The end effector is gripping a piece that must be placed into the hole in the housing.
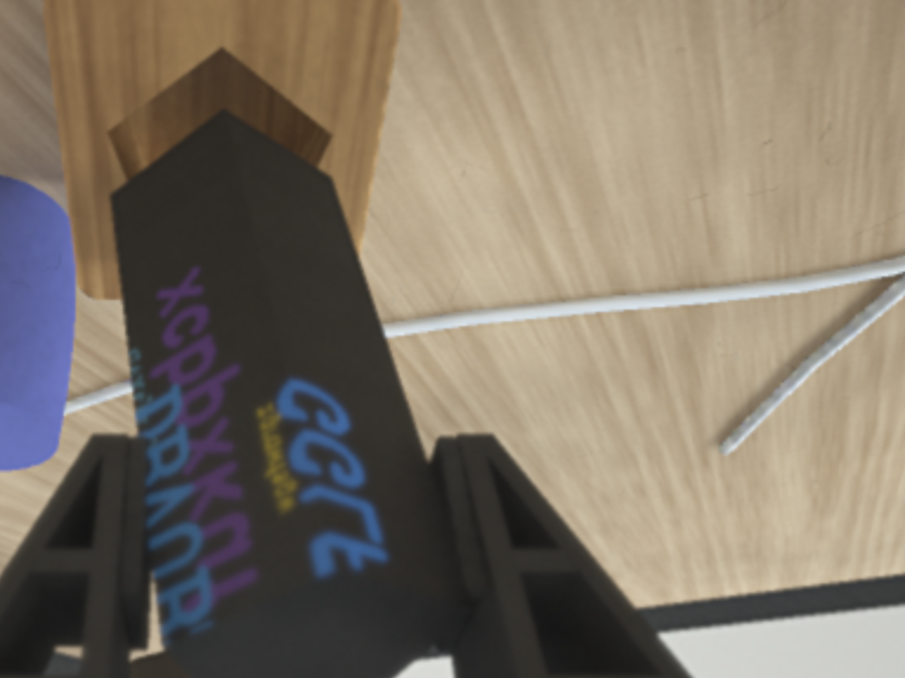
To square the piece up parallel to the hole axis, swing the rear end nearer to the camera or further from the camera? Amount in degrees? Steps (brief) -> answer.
Tip at (221, 216)
50 mm back along its center line: (303, 589)
If it were straight, that would be at (226, 561)
The difference has a component of 35.9 px further from the camera
At about 6.89 px/mm, that's 35.9 / 6.89 = 5.2 mm
Its rear end leans asin(5.2 / 50) = 6° that way, so its tip points nearer to the camera
Answer: nearer, 6°
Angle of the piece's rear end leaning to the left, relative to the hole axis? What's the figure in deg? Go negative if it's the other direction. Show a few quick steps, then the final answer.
Tip at (221, 216)
50 mm back along its center line: (303, 589)
If it were straight, that would be at (226, 561)
The difference has a component of 78.3 px to the right
At about 11.97 px/mm, that's 78.3 / 11.97 = 6.5 mm
Its rear end leans asin(6.5 / 50) = 7° that way, so its tip points to the left
Answer: -7
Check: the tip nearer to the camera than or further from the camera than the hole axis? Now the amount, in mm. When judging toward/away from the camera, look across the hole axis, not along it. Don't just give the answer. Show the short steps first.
Tip at (221, 216), hole at (219, 168)
Gap along the axis ≈ 7.2 mm
Pushed straight in, it lands at (220, 183)
Its miss has a component of 15.0 px further from the camera
Scale that way ≈ 7.77 px/mm
Offset = 15.0 / 7.77 = 1.9 mm
Answer: further, 1.9 mm
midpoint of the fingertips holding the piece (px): (288, 471)
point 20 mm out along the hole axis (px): (220, 267)
